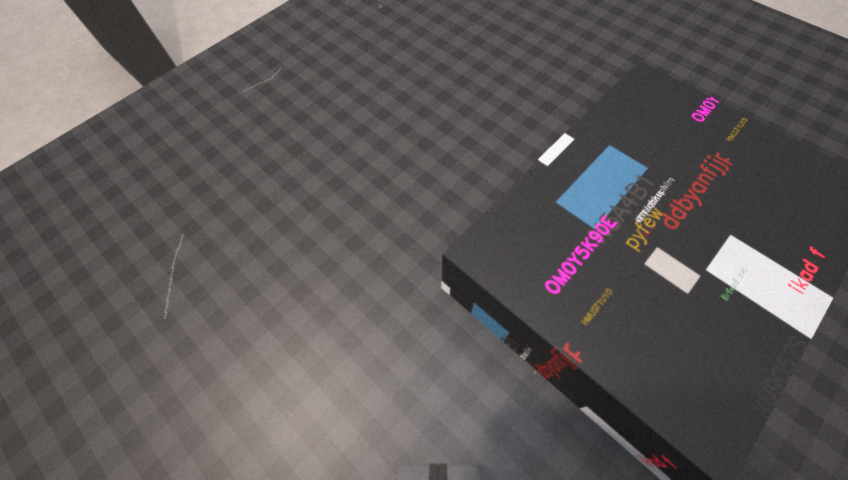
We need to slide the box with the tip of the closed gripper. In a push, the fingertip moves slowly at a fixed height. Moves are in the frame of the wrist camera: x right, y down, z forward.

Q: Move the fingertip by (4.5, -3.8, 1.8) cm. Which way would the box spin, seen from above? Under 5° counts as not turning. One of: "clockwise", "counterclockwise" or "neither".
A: neither
